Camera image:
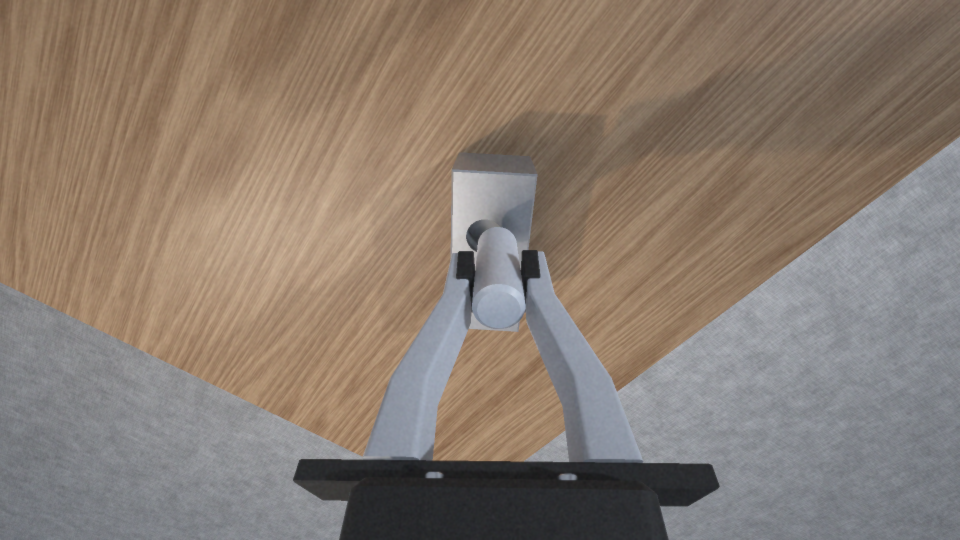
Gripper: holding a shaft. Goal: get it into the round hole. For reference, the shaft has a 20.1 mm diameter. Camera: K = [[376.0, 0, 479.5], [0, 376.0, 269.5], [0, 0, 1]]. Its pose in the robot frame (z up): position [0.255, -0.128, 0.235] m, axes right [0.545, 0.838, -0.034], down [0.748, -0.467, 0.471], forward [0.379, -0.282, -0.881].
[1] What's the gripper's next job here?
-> Move the shaft 0.68 cm left and 0.10 cm away from the camera. Then push it straight in.
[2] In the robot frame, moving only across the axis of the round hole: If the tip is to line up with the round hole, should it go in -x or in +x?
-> -x
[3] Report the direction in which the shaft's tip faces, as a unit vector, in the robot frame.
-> [0.02, -0.01, -1.00]
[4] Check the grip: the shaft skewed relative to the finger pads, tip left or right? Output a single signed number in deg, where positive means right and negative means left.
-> 0
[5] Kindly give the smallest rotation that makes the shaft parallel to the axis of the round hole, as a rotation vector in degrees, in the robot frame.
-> [1, 1, 0]
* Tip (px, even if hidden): (497, 243)
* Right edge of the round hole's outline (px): (503, 237)
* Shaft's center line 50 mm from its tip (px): (498, 292)
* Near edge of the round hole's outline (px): (484, 219)
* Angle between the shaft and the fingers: 21°
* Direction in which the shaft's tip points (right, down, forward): [0.03, -0.45, 0.89]
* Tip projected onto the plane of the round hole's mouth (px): (497, 235)
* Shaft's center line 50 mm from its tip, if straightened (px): (498, 294)
